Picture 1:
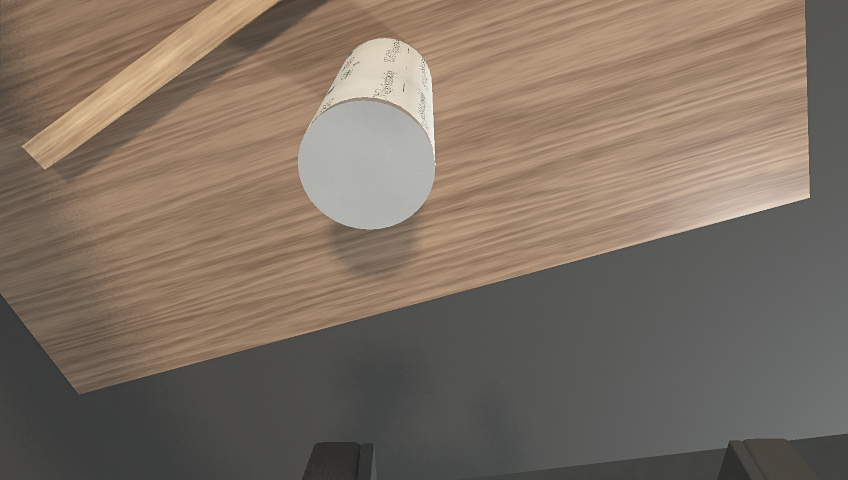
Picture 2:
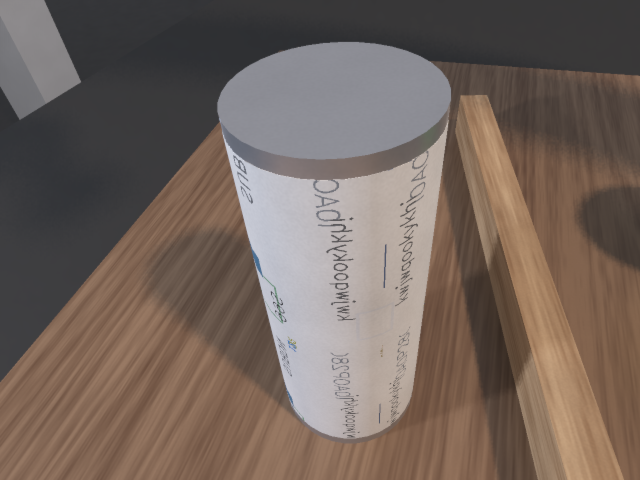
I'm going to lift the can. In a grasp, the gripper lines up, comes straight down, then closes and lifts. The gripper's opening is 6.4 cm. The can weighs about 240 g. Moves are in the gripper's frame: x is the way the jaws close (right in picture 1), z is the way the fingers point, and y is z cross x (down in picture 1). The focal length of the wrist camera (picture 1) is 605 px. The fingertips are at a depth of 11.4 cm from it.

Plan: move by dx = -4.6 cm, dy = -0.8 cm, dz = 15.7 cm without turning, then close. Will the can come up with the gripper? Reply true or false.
true
